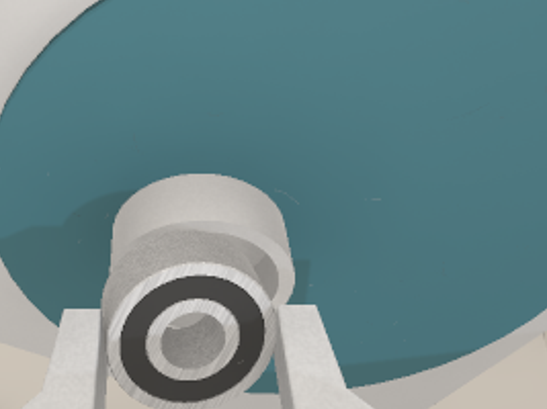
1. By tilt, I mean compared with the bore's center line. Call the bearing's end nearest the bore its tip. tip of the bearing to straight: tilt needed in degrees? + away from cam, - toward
-19°
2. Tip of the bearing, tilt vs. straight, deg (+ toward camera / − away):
-19°
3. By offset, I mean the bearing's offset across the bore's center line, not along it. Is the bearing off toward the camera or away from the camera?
toward the camera
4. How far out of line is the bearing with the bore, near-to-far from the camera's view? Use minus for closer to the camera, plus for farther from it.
-3.6 mm
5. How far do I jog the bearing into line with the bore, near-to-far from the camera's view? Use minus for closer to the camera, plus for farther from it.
+3.6 mm
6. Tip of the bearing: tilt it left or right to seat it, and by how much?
Right by 10°
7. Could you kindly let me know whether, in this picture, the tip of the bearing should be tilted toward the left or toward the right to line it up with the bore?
The tip should be tilted toward the right.
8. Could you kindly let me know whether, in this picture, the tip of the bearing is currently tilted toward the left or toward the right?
The tip is tilted toward the left.
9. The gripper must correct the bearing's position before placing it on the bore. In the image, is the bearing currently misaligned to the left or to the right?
To the left
